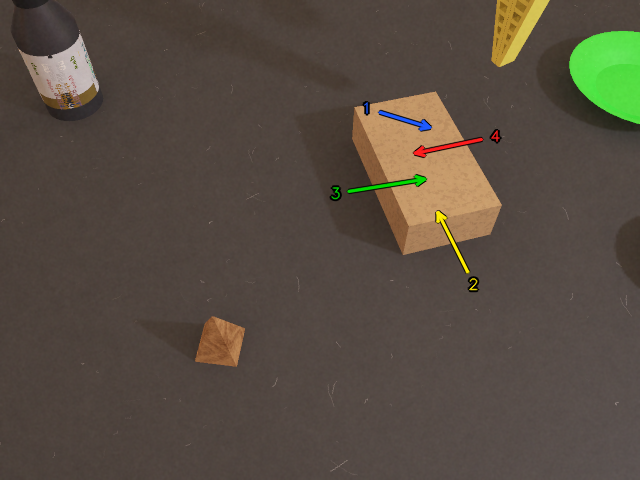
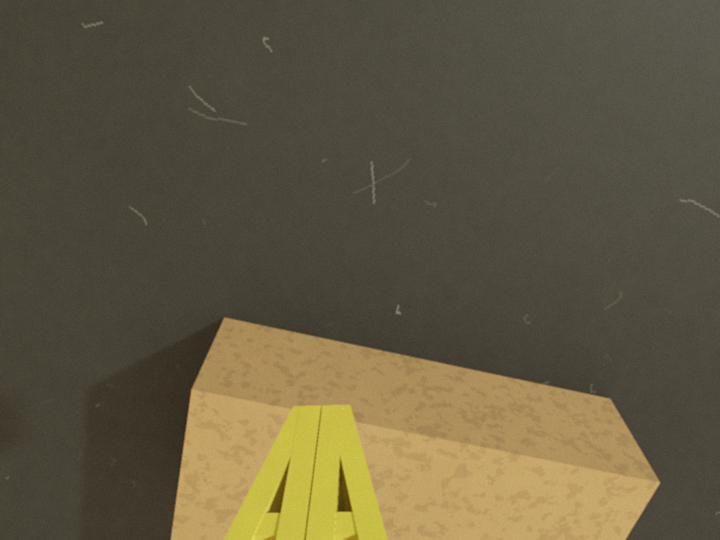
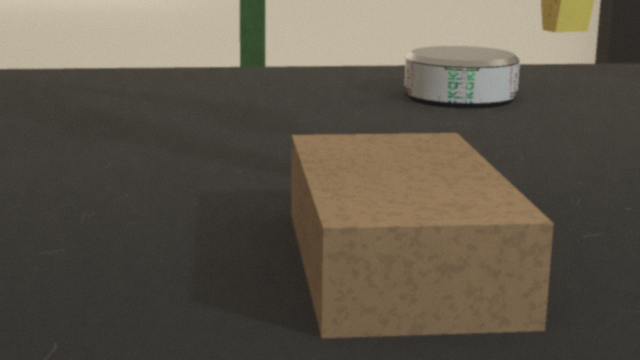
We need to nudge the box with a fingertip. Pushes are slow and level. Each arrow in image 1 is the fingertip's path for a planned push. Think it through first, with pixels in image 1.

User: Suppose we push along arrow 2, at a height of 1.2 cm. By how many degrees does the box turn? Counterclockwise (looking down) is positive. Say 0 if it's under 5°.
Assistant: Center of mass: [420, 168]
Path: [467, 271] to [438, 212]
The line of the push goes through the center of mass.
That leaves almost no lever to turn it.
Answer: 0
